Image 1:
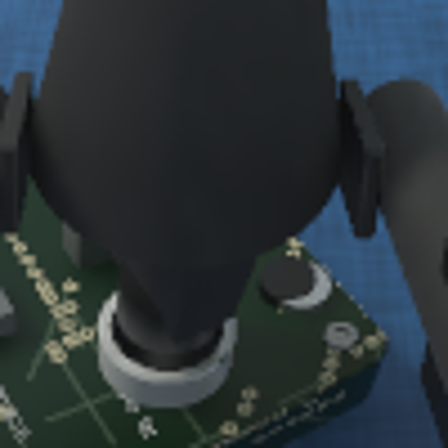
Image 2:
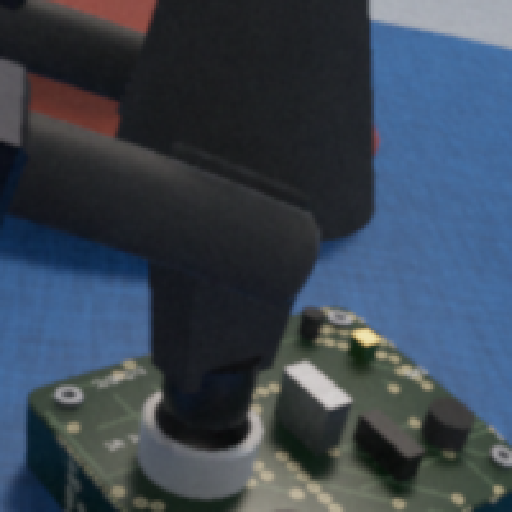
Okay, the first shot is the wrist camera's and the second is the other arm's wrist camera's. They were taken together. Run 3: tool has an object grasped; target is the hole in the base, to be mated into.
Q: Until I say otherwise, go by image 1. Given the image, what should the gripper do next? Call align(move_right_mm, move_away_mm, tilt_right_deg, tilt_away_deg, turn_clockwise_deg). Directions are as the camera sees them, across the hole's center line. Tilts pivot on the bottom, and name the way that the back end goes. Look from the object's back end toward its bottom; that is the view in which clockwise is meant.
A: align(0.0, 0.0, 0, 0, 0)
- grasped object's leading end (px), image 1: (169, 314)
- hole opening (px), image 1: (167, 326)
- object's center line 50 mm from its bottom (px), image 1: (195, 18)
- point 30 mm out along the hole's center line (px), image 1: (182, 178)
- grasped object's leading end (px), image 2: (205, 402)
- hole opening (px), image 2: (202, 419)
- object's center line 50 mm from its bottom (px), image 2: (261, 40)
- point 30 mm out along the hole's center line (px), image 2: (235, 222)
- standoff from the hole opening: 2.9 mm
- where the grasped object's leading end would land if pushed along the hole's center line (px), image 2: (202, 419)
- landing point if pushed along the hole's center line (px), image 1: (167, 326)
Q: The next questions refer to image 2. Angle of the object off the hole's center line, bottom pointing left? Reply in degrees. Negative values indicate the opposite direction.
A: 0
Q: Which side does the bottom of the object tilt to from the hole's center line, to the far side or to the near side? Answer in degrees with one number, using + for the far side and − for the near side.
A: 0
